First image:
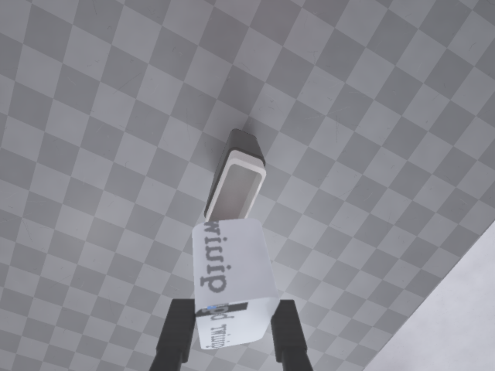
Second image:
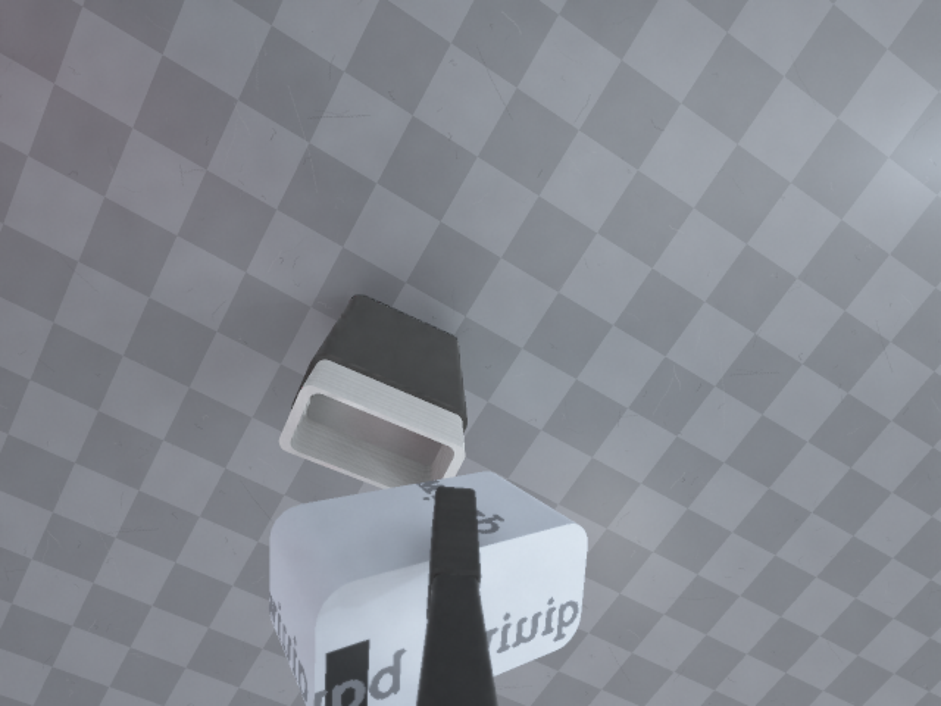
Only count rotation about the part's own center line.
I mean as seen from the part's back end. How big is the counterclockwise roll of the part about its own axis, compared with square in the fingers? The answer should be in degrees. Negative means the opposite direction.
-2

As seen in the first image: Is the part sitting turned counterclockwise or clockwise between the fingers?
clockwise
